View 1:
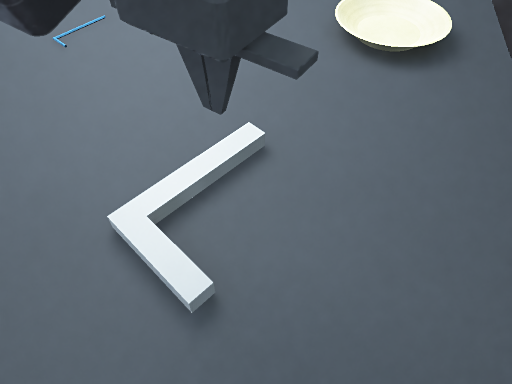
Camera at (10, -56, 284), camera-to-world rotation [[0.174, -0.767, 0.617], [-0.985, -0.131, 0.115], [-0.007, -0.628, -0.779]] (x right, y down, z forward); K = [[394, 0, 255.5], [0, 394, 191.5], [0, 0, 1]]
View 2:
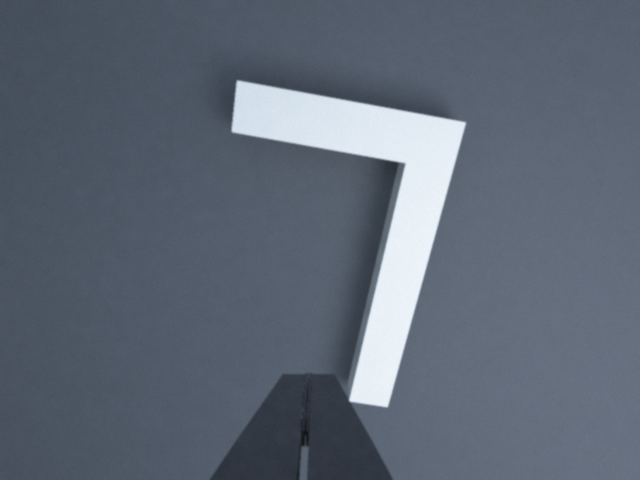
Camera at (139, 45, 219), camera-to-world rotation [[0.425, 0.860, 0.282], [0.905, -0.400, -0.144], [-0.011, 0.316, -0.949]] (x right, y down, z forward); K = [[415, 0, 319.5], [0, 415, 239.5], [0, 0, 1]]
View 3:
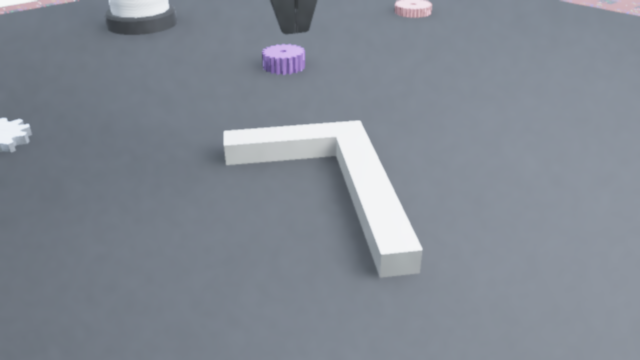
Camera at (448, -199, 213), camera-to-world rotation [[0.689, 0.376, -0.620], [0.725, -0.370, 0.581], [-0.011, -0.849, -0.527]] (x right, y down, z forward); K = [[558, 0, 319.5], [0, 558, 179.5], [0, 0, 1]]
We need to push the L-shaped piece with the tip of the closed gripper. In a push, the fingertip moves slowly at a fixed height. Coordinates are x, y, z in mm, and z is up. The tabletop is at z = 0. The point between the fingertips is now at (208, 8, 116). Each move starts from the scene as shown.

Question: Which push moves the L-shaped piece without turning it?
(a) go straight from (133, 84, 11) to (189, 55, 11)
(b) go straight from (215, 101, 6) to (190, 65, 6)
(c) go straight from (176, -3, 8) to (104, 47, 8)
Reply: (a)

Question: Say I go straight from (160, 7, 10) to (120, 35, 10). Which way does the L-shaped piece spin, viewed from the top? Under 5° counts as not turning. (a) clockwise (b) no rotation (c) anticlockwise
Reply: a

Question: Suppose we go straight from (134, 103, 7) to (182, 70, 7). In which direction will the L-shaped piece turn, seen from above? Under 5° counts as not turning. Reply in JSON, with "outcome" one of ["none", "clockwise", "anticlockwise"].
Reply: {"outcome": "none"}

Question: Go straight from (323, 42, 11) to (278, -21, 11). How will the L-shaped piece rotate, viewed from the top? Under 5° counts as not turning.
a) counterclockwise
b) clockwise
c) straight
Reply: b

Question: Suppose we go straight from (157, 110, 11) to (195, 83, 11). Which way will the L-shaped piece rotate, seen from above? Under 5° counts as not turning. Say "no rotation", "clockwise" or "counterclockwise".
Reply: clockwise

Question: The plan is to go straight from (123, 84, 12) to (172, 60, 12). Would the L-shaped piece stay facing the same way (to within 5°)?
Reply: Yes
